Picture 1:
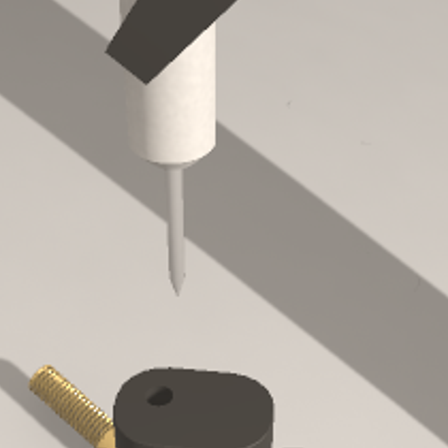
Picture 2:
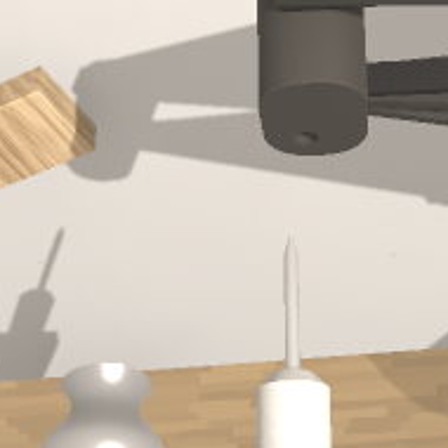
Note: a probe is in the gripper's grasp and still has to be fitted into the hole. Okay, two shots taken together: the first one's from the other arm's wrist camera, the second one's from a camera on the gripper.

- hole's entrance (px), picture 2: [305, 138]
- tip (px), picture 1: [177, 295]
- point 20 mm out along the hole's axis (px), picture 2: [307, 269]

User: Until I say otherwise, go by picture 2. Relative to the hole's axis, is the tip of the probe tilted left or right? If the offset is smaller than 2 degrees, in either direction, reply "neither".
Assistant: neither
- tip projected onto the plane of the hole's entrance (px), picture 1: [181, 386]
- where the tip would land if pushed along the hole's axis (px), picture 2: [289, 130]
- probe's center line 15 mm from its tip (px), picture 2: [292, 339]
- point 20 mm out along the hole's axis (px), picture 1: [152, 277]
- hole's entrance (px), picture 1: [159, 395]
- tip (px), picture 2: [290, 234]

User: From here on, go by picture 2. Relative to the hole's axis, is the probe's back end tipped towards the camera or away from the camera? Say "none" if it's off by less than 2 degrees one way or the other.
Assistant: none

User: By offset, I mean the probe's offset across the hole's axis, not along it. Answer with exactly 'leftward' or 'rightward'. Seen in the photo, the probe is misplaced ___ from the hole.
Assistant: leftward

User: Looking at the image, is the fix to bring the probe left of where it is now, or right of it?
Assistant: The fix is to bring it right.
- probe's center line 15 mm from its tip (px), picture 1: [174, 193]

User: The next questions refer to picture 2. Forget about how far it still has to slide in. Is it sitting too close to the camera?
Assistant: Yes

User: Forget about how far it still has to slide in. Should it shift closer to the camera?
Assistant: No

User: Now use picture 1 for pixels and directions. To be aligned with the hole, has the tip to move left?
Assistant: yes

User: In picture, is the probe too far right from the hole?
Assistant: Yes
